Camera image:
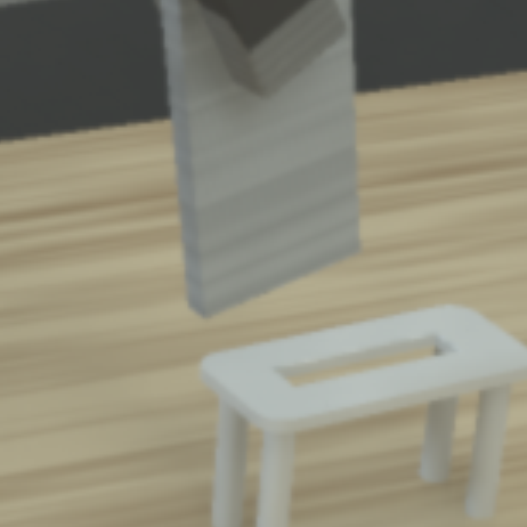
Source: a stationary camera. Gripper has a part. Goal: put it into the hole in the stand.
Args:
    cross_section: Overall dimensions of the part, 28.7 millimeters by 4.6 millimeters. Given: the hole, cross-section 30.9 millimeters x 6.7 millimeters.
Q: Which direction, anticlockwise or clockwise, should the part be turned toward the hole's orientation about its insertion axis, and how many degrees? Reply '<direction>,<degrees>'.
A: clockwise,5
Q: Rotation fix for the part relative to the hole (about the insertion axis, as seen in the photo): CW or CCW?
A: CW
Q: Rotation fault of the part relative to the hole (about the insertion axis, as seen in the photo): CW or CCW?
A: CCW
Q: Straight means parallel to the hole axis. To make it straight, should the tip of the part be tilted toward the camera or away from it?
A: The tip should be tilted 6° toward the camera.
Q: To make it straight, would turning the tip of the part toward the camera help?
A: Yes
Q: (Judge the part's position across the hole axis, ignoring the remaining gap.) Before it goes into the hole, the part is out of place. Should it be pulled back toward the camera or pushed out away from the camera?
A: Pushed out
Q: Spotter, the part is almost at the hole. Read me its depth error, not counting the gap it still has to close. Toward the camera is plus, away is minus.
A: +17.4 mm
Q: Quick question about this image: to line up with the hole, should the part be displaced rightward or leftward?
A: It should be displaced rightward.
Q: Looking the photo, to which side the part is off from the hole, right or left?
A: Left
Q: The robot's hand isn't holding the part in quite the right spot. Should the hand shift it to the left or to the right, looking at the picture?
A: It should shift it to the right.
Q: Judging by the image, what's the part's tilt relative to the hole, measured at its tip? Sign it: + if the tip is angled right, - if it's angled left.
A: 7°
